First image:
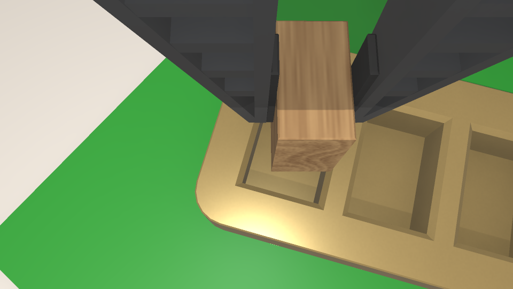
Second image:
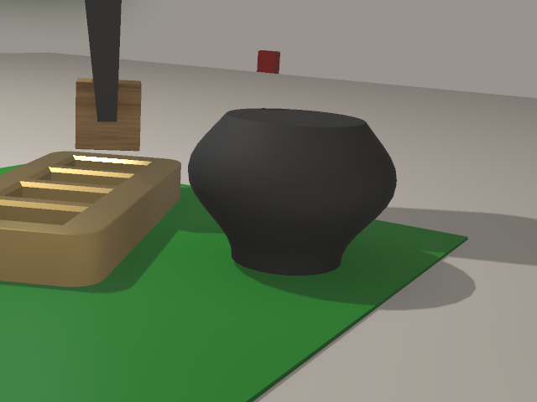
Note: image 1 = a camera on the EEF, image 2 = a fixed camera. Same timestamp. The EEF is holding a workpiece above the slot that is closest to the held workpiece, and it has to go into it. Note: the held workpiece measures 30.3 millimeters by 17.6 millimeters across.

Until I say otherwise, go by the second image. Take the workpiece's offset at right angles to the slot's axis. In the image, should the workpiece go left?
Yes
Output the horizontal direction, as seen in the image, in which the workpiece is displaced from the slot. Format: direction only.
right
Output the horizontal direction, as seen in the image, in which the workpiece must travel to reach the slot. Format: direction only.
left
